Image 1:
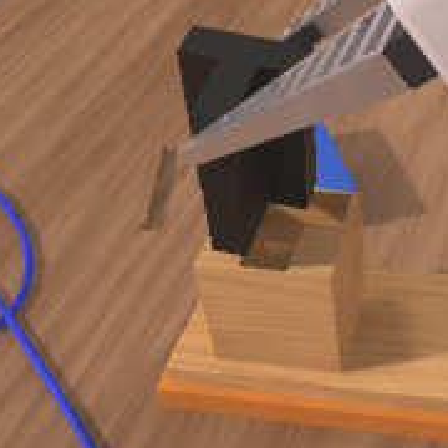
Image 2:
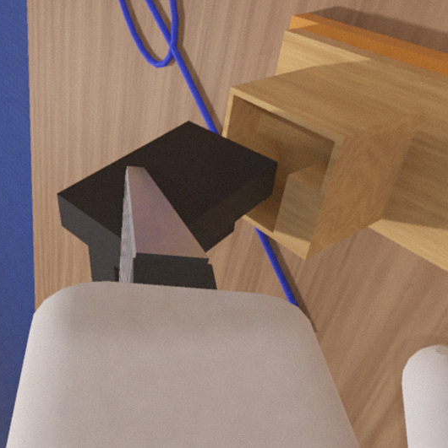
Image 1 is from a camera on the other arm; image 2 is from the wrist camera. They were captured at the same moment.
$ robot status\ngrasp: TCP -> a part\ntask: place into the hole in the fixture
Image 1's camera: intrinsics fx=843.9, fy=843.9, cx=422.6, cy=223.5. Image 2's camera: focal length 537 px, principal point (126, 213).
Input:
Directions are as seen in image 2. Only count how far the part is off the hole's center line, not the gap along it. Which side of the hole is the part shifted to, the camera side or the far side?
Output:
The far side, 8.5 mm.
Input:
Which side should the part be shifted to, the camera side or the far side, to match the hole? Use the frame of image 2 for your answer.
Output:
The camera side, 8.5 mm.
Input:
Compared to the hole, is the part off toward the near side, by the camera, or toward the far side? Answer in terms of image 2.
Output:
Toward the far side, 8.5 mm.
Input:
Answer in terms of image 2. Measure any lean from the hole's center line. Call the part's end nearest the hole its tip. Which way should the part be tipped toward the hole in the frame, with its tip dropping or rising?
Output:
dropping
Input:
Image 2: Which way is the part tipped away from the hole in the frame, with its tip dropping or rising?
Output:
rising
